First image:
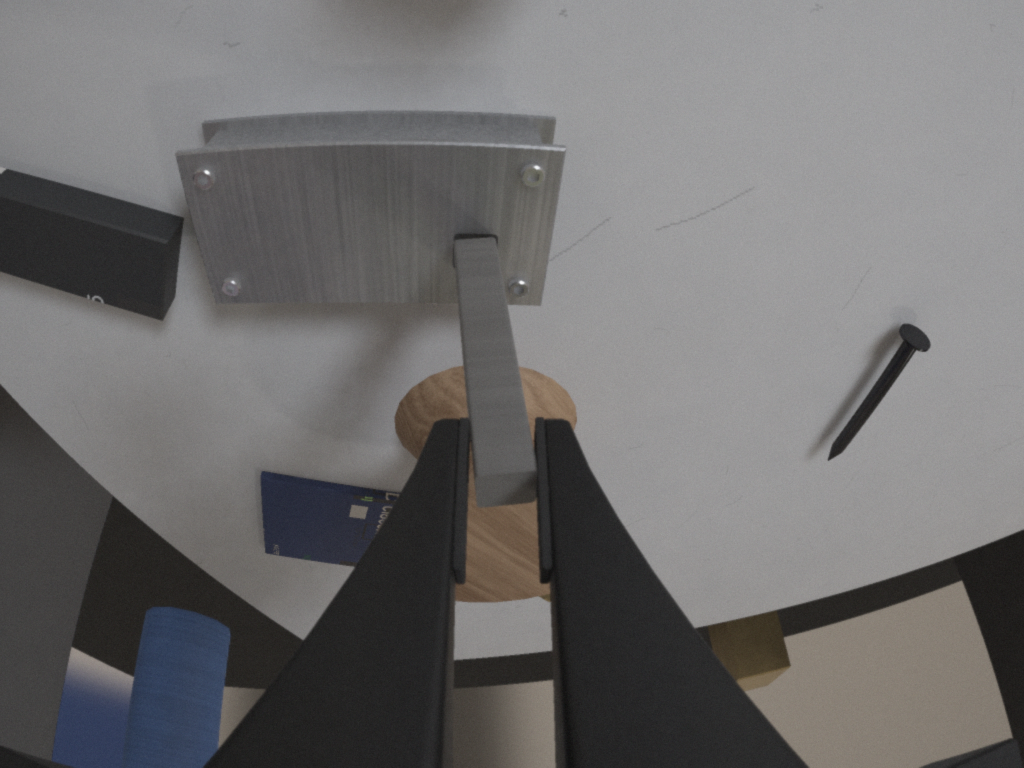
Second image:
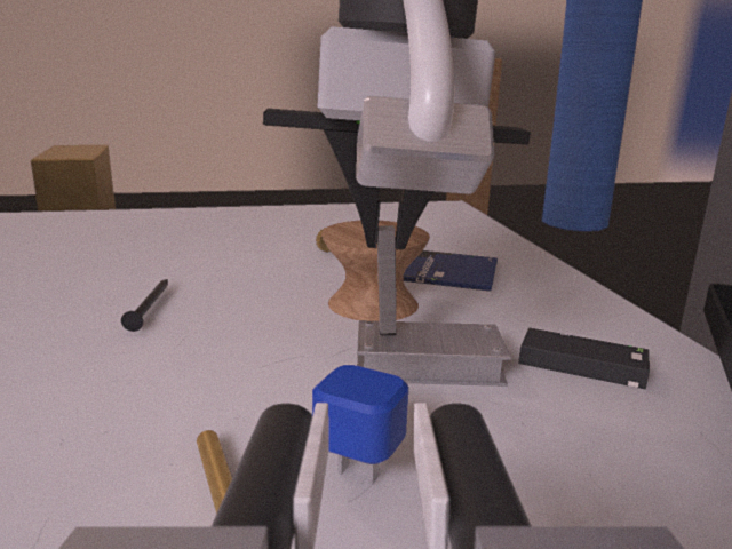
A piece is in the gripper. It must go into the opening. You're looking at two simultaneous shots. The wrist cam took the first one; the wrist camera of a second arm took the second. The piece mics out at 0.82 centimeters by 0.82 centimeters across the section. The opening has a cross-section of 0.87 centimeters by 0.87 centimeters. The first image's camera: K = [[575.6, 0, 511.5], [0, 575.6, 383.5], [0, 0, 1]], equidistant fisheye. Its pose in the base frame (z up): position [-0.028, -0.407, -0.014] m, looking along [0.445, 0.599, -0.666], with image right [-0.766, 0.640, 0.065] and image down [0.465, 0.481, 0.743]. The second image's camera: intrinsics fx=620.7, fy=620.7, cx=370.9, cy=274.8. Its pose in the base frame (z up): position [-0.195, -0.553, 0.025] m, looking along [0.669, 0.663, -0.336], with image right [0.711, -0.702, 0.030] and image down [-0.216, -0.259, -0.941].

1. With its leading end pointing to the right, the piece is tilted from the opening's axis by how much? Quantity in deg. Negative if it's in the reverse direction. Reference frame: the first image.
-3

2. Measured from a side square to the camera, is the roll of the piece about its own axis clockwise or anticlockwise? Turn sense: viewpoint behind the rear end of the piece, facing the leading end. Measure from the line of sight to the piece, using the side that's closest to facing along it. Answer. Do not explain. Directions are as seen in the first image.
Clockwise

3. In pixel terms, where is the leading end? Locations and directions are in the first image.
x=475, y=255

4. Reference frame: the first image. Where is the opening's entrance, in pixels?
x=475, y=252

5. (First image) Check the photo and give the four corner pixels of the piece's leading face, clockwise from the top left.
x=453, y=240, x=495, y=237, x=495, y=270, x=455, y=273

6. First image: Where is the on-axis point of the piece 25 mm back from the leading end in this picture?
x=486, y=342

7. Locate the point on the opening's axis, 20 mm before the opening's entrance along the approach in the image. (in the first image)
x=476, y=318

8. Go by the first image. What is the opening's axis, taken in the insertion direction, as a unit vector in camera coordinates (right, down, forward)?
[-0.06, -0.74, 0.67]

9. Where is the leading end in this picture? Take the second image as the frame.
x=387, y=329

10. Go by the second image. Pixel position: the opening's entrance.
x=387, y=331

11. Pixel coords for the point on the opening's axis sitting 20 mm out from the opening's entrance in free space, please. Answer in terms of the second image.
x=389, y=295

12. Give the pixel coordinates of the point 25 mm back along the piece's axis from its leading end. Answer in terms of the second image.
x=387, y=283

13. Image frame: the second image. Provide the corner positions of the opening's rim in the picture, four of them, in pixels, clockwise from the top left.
x=379, y=328, x=396, y=328, x=396, y=335, x=379, y=335

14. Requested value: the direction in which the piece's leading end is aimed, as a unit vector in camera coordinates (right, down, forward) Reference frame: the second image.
[0.03, 0.94, 0.34]

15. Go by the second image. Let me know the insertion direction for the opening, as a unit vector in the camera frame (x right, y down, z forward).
[-0.03, 0.94, 0.34]

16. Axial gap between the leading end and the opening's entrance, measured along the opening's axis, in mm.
1.3 mm

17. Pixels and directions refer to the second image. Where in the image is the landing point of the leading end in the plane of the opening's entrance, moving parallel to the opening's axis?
x=387, y=331

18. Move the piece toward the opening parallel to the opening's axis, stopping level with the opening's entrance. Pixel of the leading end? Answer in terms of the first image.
x=474, y=252
